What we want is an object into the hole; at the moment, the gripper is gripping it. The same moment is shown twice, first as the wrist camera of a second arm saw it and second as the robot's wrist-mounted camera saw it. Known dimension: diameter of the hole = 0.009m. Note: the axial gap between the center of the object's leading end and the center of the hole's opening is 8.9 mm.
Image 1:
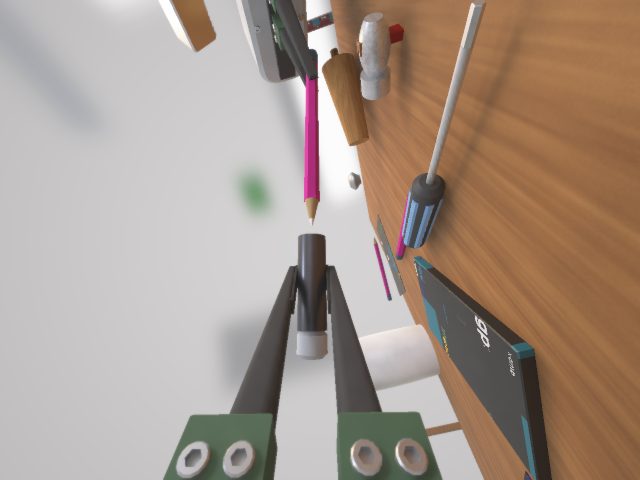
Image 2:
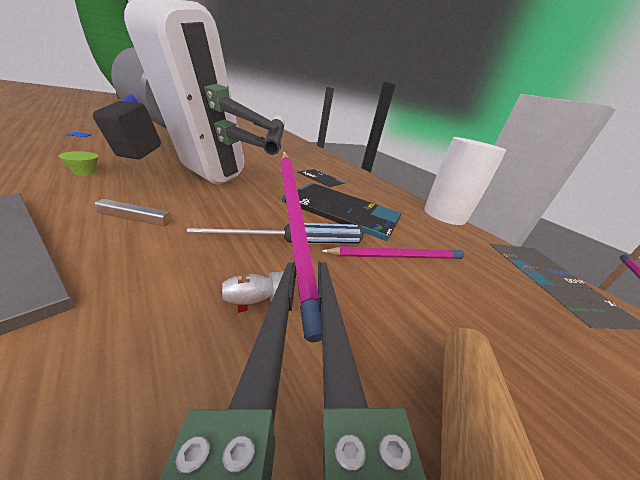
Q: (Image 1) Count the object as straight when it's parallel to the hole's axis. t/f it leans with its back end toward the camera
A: false
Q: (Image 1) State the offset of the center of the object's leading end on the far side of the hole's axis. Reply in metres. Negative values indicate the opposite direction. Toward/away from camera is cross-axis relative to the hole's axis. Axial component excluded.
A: 0.0106
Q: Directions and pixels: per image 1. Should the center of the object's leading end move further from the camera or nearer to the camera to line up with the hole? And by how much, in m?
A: 0.0106 m nearer
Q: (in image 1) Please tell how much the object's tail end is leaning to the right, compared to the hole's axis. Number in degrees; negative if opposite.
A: 0
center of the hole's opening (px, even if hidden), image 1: [311, 237]
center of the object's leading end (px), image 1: [311, 225]
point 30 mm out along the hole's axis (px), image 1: [311, 177]
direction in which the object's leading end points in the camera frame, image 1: [0.01, 0.91, -0.41]
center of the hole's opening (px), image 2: [271, 147]
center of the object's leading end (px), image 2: [284, 152]
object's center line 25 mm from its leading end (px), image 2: [287, 170]
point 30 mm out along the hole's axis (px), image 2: [265, 167]
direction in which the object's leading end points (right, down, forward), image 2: [-0.18, -0.70, 0.69]
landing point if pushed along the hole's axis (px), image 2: [285, 146]
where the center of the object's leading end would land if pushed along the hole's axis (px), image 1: [311, 243]
